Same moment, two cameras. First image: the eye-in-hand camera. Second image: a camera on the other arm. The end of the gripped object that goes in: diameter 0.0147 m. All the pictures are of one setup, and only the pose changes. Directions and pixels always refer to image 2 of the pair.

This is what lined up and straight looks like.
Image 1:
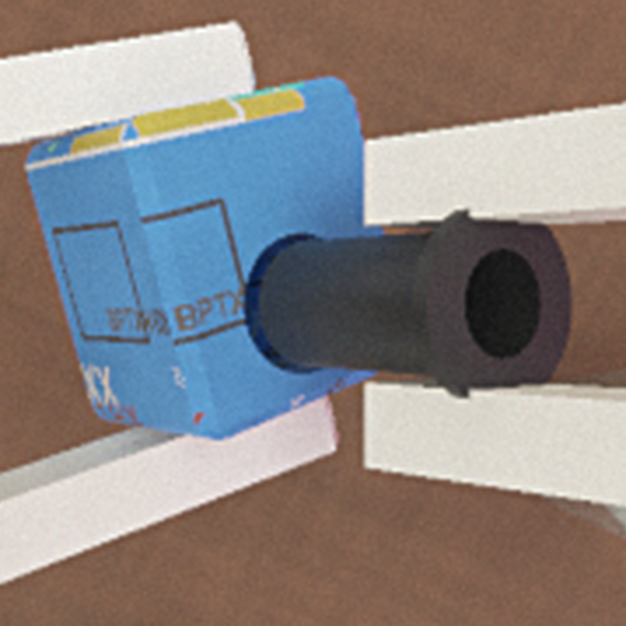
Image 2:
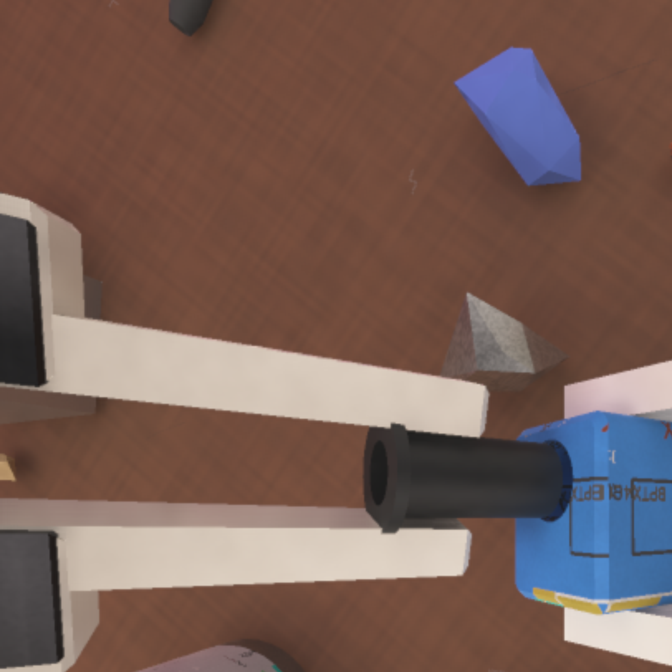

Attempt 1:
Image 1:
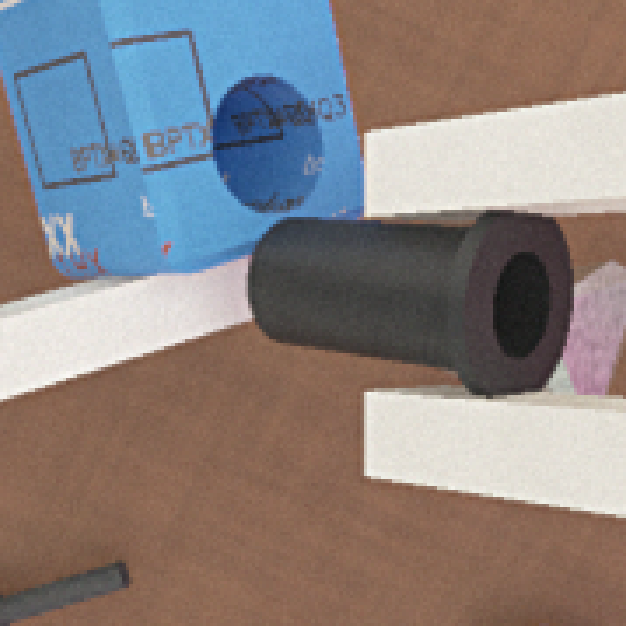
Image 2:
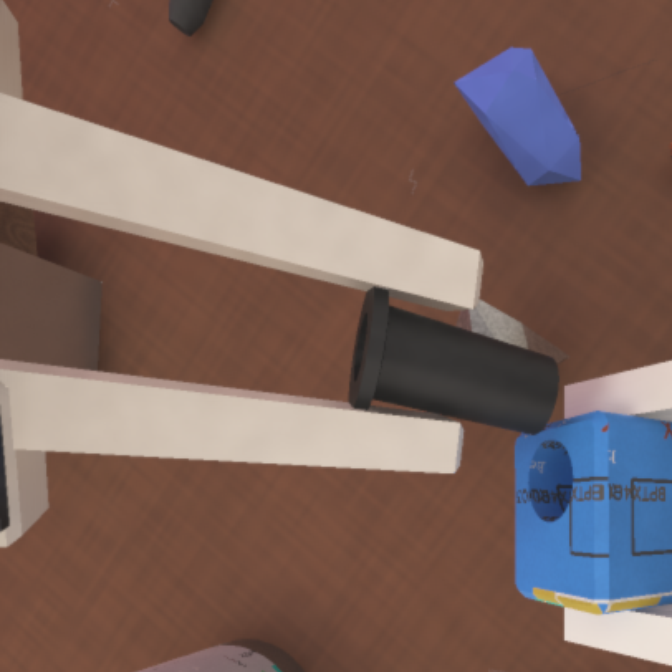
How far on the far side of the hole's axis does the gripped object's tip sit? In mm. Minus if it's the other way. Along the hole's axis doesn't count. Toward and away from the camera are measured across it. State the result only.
-2.5
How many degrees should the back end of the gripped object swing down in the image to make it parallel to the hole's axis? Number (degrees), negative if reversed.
+6
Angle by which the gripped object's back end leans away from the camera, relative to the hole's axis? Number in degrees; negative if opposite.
+6
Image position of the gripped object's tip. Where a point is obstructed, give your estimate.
(539, 396)
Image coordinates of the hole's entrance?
(549, 480)
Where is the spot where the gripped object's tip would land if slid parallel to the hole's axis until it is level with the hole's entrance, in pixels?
(563, 399)

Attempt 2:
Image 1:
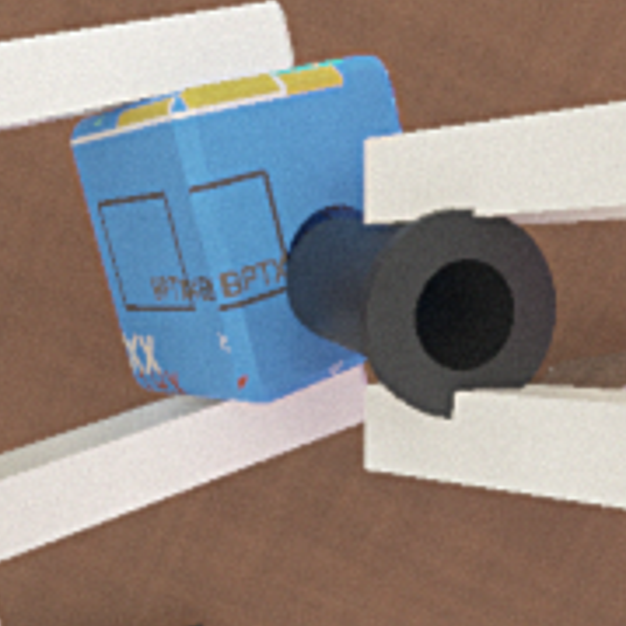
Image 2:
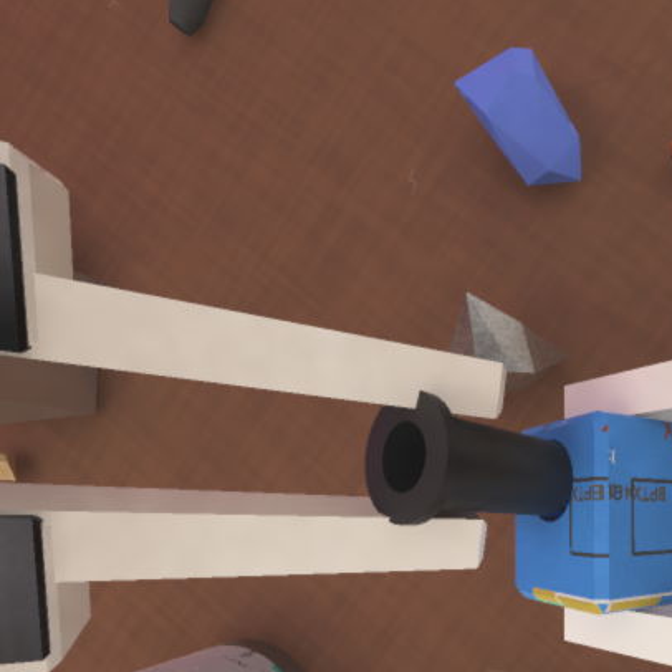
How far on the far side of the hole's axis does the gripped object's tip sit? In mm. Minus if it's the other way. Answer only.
-1.7
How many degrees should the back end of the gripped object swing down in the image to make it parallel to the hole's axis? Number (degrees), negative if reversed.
+4
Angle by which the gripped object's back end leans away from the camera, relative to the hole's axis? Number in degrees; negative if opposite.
-17
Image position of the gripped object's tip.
(543, 477)
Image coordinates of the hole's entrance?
(549, 480)
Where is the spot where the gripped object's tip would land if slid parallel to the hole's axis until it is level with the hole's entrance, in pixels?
(554, 478)

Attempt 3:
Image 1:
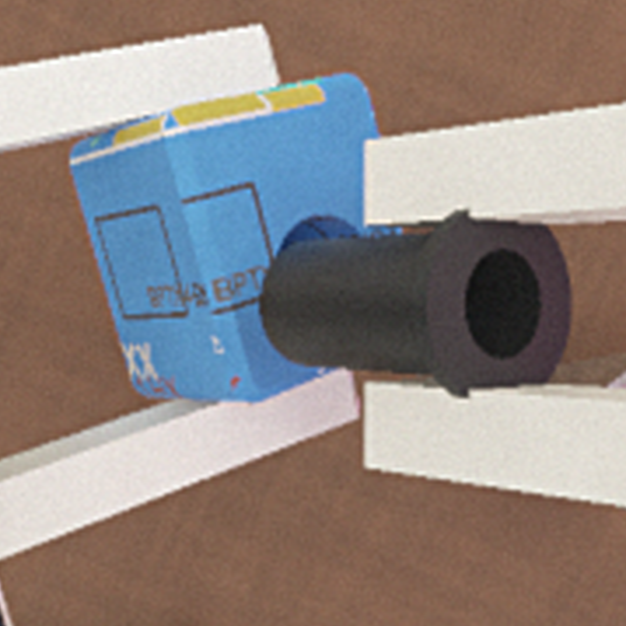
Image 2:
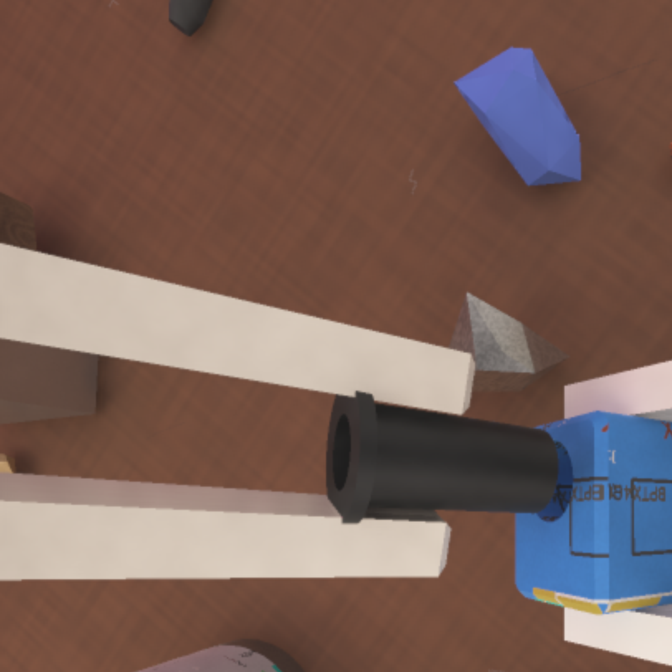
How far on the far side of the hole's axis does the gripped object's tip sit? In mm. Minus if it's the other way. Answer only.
-9.8
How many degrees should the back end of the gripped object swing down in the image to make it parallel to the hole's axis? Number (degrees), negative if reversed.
+2
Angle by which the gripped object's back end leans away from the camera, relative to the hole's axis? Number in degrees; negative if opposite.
0
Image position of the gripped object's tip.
(534, 471)
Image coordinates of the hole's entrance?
(549, 480)
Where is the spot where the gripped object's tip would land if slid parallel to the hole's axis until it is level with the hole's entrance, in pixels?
(578, 473)

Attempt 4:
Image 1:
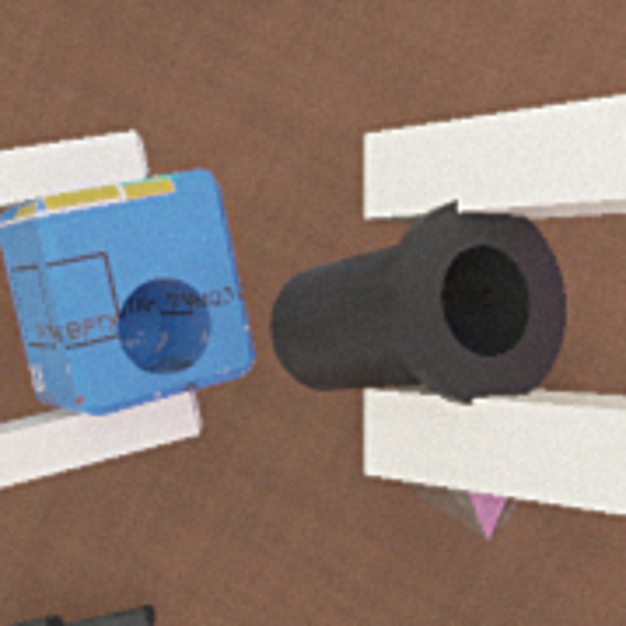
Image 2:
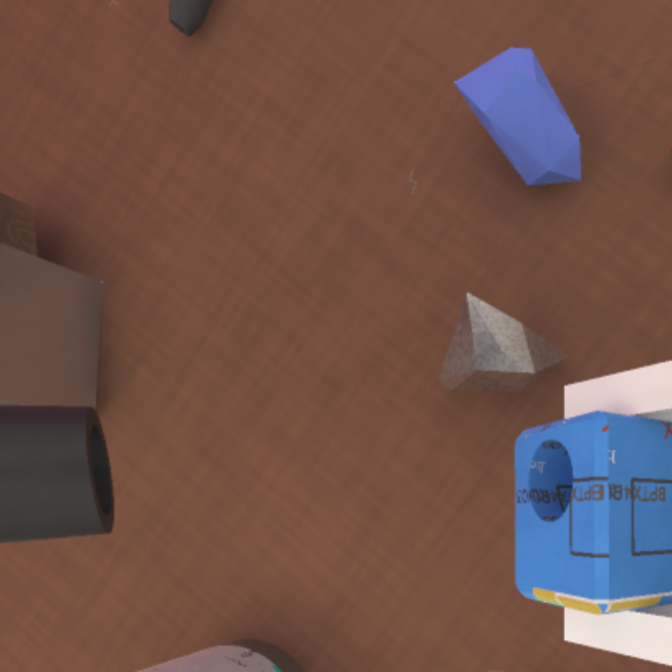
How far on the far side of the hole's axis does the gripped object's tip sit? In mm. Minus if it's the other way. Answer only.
-4.8
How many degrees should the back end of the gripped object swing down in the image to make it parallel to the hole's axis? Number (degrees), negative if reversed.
-6
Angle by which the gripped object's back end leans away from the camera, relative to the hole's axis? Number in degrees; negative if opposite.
+1
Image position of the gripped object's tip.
(101, 470)
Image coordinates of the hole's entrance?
(549, 480)
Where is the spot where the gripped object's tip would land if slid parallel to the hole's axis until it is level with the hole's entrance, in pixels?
(562, 487)

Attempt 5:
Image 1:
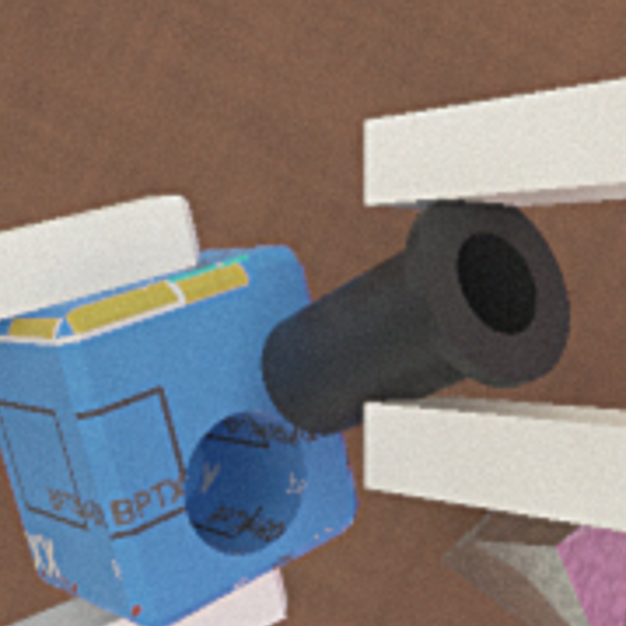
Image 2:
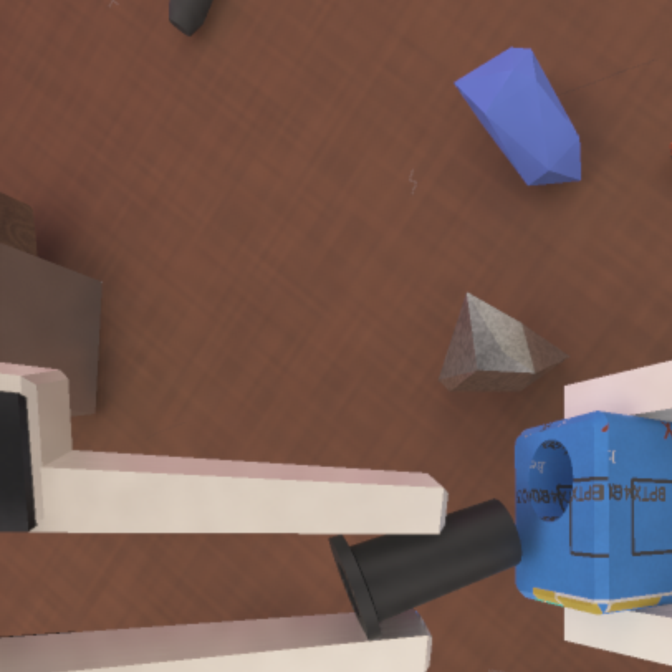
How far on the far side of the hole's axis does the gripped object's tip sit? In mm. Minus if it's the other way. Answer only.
+8.9
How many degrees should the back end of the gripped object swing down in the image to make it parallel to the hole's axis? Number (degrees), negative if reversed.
-18
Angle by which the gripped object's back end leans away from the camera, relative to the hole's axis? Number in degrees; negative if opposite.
+6
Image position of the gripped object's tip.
(504, 532)
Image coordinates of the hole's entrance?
(549, 480)
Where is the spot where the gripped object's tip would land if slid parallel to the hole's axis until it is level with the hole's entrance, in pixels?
(526, 531)
